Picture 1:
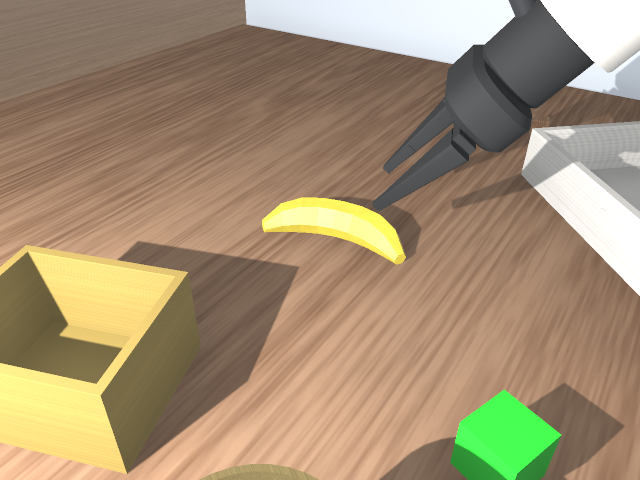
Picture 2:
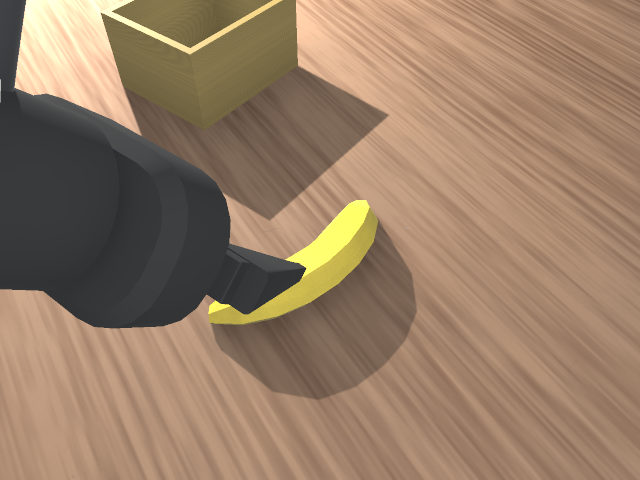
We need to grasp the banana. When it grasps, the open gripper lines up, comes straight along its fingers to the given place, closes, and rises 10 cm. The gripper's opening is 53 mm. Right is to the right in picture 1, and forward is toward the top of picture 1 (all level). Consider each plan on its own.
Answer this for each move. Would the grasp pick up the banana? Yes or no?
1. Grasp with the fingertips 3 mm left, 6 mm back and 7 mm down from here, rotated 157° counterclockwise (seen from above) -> No
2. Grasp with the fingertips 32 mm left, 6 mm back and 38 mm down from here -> No
